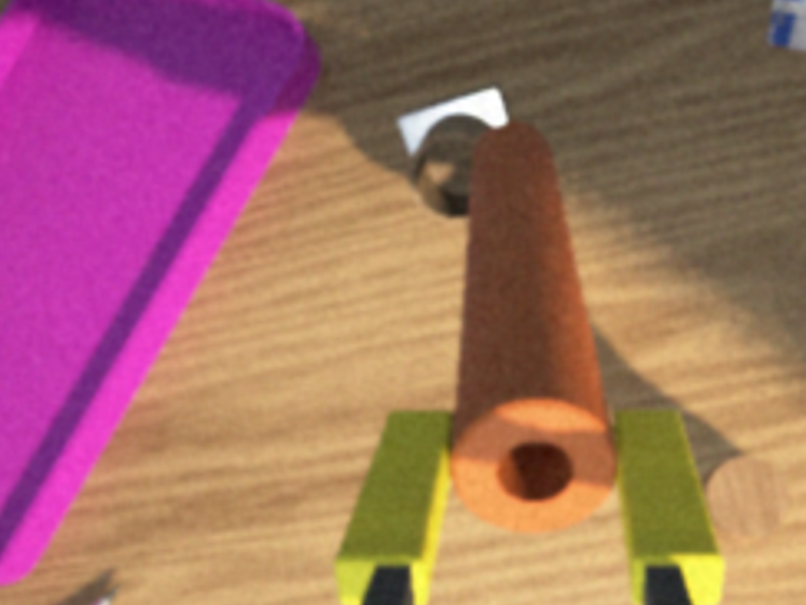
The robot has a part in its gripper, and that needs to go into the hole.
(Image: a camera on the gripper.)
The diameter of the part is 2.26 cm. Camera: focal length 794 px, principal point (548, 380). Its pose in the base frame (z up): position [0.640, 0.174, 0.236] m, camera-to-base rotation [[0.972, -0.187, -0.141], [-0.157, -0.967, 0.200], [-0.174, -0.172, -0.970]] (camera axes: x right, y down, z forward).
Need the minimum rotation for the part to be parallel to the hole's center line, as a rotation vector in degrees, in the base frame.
[-3, -2, -2]

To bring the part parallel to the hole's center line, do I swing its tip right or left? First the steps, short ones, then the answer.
Tip at (513, 162)
50 mm back along its center line: (517, 228)
If it were straight, that would be at (505, 220)
The difference has a component of 14.4 px right
At about 4.42 px/mm, that's 14.4 / 4.42 = 3.3 mm
Its back end leans asin(3.3 / 50) = 4° that way, so its tip points left
Answer: Right

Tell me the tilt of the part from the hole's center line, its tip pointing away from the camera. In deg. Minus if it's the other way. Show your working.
If it were straight, the part would be seen about 15° from end-on
It's seen about 17° from end-on
Its back end leans 17 - 15 = 2° away from the camera, so its tip points toward the camera
Answer: -2

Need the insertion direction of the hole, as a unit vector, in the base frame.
[-0.03, 0.66, -0.75]

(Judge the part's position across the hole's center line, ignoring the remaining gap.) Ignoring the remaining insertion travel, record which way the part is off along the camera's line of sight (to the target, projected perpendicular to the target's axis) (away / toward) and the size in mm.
Toward, 9.7 mm

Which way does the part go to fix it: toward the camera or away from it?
Away from the camera, 9.7 mm.

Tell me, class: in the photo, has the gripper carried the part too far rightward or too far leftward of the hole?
It has carried it too far rightward.

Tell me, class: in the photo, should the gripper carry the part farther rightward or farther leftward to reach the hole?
It should carry it farther leftward.

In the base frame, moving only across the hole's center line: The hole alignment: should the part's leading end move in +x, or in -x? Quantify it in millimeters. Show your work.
Move right ≈ -14.7 mm, along [0.87, -0.35, -0.35]
Move away from the camera ≈ 9.7 mm, along [-0.49, -0.67, -0.56]
x: -14.7 × 0.87 + 9.7 × -0.49 = -17.5 mm
Answer: -x, 17.5 mm

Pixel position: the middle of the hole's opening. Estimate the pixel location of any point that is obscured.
(454, 179)

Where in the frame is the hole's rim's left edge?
(415, 168)

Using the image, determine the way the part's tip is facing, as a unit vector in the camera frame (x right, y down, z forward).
[-0.06, -0.53, 0.84]

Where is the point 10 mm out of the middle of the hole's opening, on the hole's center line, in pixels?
(450, 190)

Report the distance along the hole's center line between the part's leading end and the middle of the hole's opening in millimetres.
Hard to tell from this far: probably 0 to 16 mm. A closer look would help.

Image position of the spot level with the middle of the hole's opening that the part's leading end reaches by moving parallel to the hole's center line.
(513, 161)
